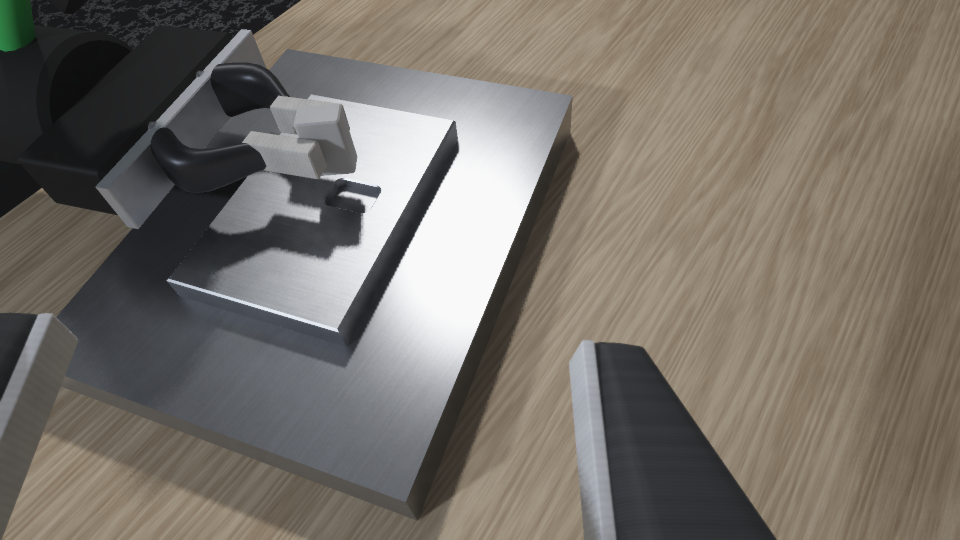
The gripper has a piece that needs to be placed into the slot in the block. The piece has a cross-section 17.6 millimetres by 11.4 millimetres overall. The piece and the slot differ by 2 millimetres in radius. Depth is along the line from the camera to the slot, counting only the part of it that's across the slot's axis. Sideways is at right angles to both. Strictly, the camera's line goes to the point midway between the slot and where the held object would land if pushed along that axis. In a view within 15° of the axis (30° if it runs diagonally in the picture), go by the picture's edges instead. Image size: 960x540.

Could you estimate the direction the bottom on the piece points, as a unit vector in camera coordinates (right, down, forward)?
[0.08, 0.61, 0.79]
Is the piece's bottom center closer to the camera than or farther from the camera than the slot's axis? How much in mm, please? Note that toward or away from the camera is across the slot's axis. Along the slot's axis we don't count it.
7.3 mm farther
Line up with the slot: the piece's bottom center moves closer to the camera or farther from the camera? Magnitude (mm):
7.3 mm closer
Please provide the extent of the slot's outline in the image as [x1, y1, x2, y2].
[321, 177, 382, 213]
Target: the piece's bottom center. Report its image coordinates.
x=336, y=166
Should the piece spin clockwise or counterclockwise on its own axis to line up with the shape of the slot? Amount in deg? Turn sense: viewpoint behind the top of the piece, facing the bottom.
21.8° clockwise
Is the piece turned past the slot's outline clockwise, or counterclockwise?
counterclockwise
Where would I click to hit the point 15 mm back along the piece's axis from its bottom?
x=326, y=138
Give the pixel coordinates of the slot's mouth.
x=352, y=195
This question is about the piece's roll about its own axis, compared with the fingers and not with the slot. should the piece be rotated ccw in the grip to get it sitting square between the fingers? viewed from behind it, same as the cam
no
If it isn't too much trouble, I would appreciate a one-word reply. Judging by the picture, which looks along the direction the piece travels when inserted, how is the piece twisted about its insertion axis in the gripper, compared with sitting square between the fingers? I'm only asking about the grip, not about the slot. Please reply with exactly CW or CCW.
CCW
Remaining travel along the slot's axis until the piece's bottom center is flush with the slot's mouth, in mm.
11.4 mm
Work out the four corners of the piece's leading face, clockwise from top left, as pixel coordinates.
x=318, y=159, x=356, y=156, x=354, y=173, x=315, y=176
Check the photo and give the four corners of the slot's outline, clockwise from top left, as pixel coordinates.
x=338, y=177, x=382, y=187, x=366, y=213, x=321, y=202
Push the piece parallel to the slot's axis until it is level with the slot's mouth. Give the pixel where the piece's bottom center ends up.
x=343, y=185
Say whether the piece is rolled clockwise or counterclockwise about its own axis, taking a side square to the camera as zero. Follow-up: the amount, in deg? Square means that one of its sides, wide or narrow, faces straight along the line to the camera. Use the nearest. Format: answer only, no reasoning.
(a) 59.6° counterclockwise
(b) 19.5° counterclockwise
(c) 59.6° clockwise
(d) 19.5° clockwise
d
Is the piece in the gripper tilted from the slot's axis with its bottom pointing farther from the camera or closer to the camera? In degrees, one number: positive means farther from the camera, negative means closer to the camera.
-1.8
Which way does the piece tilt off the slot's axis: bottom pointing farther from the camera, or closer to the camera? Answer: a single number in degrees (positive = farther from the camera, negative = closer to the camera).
-1.8
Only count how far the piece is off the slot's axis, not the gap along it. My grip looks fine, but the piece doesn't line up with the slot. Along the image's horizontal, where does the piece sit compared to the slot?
To the left of it.
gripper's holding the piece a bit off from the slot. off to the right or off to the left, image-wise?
to the left
